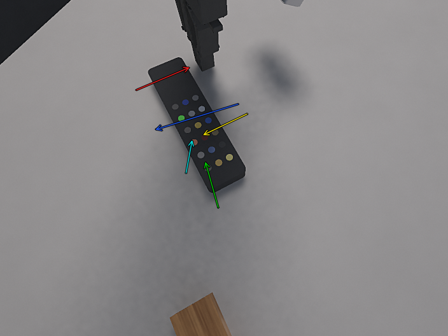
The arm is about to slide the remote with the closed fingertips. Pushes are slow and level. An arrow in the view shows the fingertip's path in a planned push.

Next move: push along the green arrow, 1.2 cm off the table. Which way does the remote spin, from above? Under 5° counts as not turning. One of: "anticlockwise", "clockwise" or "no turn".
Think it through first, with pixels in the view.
The push goes from [218, 207] to [205, 162].
In the view, it goes mostly up.
The center of mass is at [194, 120].
The push's line passes through the center of mass.
Pushing up, through the center of mass, slides it with almost no turn.
Answer: no turn
